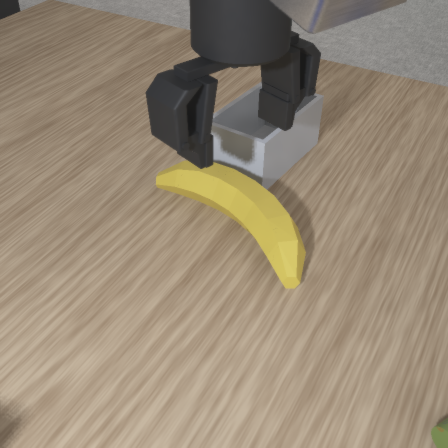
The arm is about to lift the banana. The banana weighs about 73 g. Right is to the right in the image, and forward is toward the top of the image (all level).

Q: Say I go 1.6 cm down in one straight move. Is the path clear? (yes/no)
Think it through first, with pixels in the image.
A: Path of the gripper's tip: (236, 139) to (236, 160)
Height above the table: 6.8 cm to 5.2 cm
Nothing is in the way.
Answer: yes
